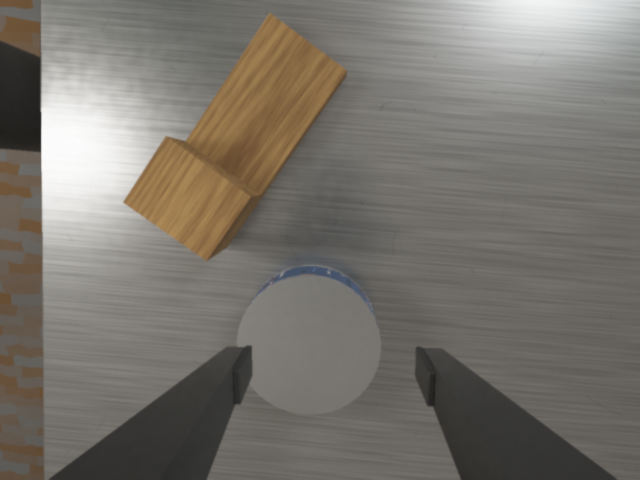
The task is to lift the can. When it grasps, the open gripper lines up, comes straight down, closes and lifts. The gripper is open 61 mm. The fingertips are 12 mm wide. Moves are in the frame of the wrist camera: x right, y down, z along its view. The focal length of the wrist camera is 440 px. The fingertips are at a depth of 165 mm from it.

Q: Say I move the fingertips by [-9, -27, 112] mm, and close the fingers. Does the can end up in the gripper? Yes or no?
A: No
